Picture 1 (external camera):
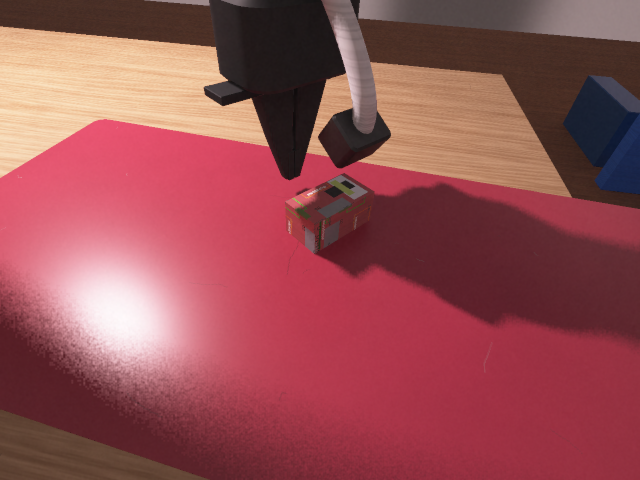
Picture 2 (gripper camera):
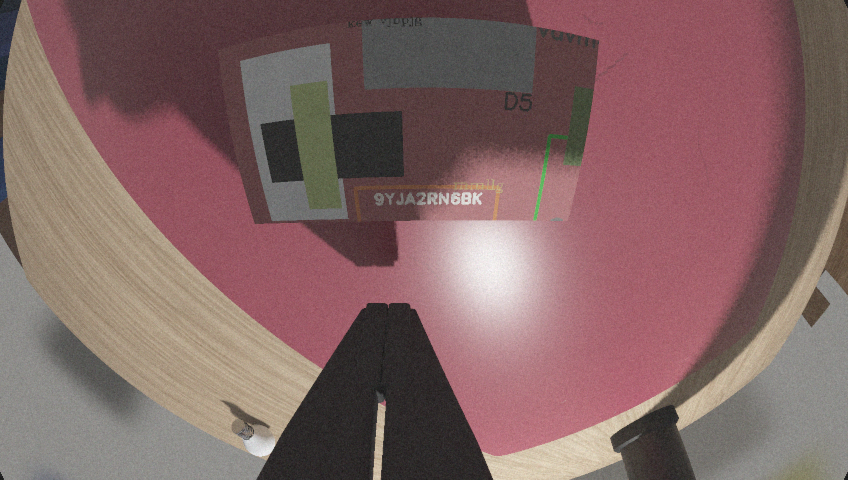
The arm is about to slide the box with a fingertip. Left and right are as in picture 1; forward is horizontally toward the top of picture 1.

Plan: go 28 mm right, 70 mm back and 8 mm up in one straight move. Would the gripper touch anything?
Yes.
